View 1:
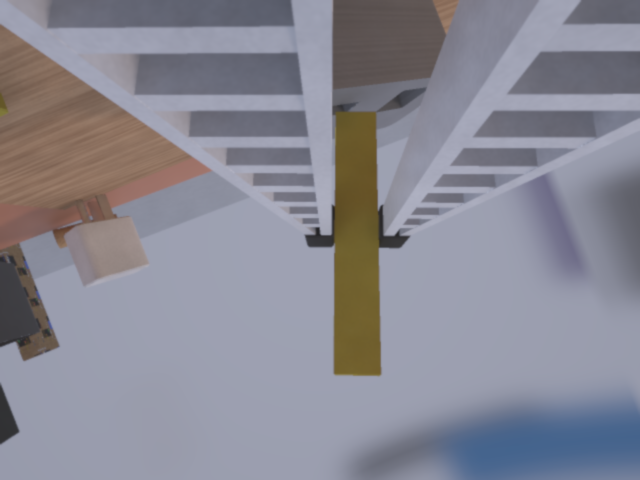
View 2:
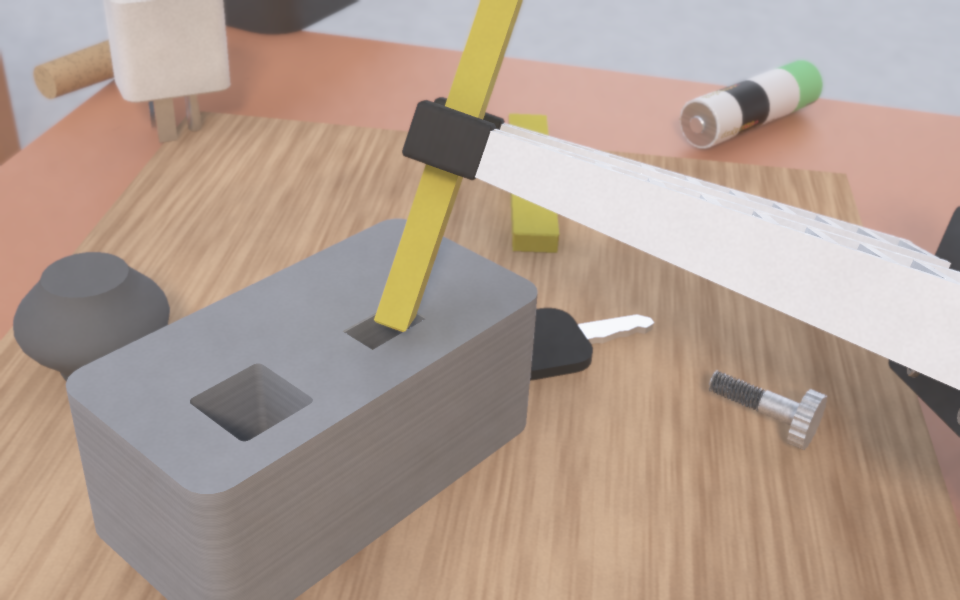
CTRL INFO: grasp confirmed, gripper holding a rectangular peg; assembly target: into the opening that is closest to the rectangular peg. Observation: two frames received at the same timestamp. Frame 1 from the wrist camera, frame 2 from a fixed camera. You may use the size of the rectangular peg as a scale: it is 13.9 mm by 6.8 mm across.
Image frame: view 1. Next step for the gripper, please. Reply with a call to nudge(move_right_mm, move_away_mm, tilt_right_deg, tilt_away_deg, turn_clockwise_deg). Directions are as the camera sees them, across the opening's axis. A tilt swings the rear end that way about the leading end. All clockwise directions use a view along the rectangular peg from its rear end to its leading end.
nudge(-5.5, 2.2, 19, 18, 32)
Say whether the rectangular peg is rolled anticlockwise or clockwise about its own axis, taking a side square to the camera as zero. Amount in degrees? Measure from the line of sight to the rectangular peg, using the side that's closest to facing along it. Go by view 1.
clockwise, 4°
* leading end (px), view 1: (355, 115)
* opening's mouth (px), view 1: (336, 110)
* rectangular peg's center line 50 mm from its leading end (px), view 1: (355, 255)
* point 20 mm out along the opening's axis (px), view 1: (356, 162)
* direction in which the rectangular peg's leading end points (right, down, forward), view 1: [0.02, -0.97, 0.23]
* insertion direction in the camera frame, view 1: [-0.37, -0.93, 0.00]
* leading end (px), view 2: (394, 320)
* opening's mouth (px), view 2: (385, 324)
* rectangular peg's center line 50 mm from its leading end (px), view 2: (472, 90)
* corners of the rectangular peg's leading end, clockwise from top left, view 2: (387, 308), (412, 318), (402, 332), (376, 322)
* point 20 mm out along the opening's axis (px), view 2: (385, 245)
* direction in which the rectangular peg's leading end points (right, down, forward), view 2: [-0.33, 0.92, 0.21]
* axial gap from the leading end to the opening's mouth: 5.1 mm
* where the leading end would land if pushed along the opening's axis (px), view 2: (394, 339)
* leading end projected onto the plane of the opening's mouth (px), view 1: (349, 102)
